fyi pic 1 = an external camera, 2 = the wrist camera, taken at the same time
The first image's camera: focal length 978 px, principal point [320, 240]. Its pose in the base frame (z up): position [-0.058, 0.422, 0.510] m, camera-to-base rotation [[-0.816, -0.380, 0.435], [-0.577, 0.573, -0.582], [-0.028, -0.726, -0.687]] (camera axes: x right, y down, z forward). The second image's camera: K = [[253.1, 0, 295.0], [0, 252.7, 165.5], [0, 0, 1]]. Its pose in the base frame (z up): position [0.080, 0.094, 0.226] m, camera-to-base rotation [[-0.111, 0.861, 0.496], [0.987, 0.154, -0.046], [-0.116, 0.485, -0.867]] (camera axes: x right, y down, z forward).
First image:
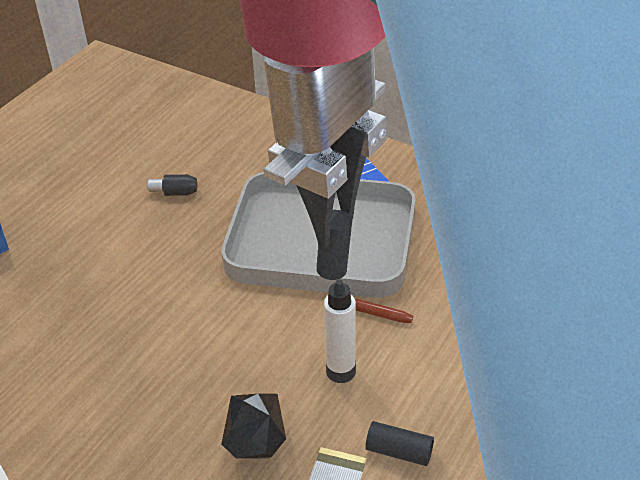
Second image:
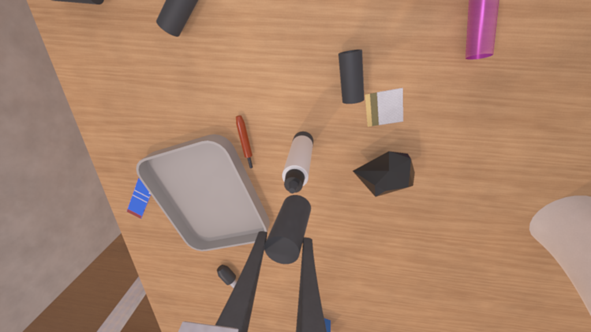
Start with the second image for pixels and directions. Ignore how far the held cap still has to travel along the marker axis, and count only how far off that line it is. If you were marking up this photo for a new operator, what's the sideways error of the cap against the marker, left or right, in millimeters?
Right, 5.3 mm
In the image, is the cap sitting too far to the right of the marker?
Yes
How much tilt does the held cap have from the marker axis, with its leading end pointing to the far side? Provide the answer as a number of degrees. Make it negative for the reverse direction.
2
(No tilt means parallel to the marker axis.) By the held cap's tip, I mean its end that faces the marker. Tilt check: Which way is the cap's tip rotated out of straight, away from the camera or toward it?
The tip is rotated 2° away from the camera.
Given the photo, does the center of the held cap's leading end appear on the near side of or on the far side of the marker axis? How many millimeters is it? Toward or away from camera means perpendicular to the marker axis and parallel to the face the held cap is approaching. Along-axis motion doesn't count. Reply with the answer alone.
1.4 mm to the far side
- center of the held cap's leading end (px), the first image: [331, 269]
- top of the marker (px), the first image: [339, 282]
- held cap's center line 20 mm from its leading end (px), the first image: [334, 244]
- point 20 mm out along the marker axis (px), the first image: [338, 258]
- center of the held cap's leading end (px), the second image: [297, 206]
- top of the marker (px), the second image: [292, 190]
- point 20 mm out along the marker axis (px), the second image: [287, 209]
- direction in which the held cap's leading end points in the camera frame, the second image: [0.21, -0.43, 0.88]
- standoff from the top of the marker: 13.7 mm
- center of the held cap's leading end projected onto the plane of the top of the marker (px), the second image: [299, 194]
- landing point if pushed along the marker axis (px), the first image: [331, 286]
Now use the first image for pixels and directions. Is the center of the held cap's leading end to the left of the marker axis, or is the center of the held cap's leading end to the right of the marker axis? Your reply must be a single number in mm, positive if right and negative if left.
-4.4
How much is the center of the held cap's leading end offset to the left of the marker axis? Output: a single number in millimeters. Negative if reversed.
4.4
